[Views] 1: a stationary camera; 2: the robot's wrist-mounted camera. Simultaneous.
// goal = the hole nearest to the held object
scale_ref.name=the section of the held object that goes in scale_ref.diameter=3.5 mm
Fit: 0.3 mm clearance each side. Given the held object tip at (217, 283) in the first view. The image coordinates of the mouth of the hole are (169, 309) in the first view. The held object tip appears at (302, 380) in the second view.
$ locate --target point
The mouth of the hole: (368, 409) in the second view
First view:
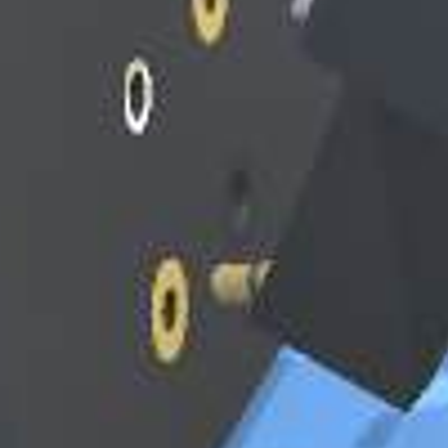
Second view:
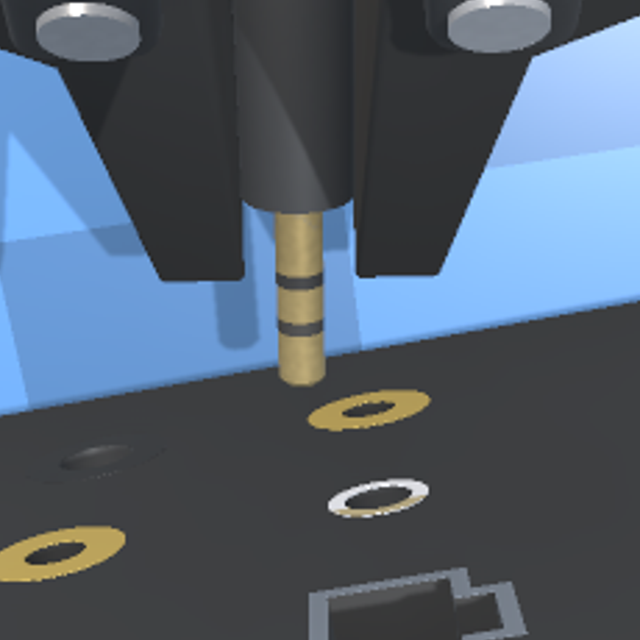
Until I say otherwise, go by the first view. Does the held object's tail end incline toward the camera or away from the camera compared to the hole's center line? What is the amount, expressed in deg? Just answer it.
toward, 13°
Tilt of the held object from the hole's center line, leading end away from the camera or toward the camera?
away
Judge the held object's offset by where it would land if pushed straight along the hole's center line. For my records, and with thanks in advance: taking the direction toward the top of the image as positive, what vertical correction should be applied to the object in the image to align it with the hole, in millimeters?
-3 mm
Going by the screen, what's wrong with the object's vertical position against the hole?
It's high
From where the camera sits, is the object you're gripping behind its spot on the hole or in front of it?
Behind
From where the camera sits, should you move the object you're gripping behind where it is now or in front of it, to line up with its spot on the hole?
In front
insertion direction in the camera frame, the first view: [-1.00, -0.04, 0.07]
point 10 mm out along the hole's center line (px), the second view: (347, 278)
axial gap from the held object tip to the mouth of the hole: 3 mm
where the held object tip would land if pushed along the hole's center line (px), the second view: (309, 421)
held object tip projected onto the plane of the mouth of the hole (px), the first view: (184, 282)
